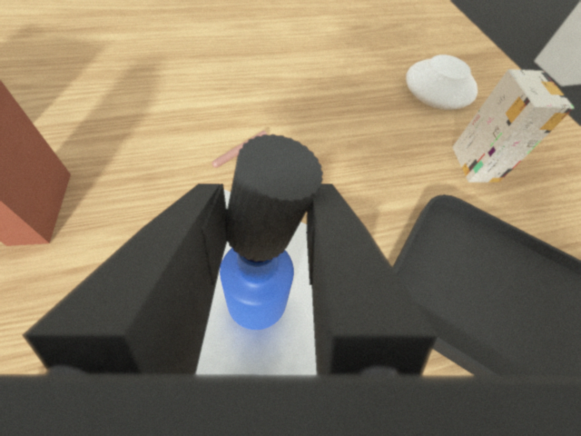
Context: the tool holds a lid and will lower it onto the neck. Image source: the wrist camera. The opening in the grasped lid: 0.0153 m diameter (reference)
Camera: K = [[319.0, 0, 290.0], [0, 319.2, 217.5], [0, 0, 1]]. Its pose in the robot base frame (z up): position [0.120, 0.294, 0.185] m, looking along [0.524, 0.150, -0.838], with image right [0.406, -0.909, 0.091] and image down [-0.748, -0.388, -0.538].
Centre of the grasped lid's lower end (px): [257, 230]
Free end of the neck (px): [257, 246]
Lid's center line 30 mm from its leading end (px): [281, 165]
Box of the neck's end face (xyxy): [236, 228, 278, 266]
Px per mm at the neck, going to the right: 3.0
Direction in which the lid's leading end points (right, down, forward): [-0.27, 0.55, 0.79]
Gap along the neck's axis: 11 mm
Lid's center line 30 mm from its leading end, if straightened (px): [258, 165]
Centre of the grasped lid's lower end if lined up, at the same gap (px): [257, 230]
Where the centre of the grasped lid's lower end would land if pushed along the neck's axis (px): [257, 246]

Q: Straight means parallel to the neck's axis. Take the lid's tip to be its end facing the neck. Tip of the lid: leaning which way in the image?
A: Left

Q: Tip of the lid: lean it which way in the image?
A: Right

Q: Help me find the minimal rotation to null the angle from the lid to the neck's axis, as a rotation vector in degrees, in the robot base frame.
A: [-9, -6, 0]

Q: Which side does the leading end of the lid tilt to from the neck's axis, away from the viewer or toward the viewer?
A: Toward

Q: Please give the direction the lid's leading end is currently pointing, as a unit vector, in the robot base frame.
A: [-0.11, 0.15, -0.98]

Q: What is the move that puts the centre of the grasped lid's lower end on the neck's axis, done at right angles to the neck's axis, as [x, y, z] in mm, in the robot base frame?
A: [0.0, 0.0, 0.0]
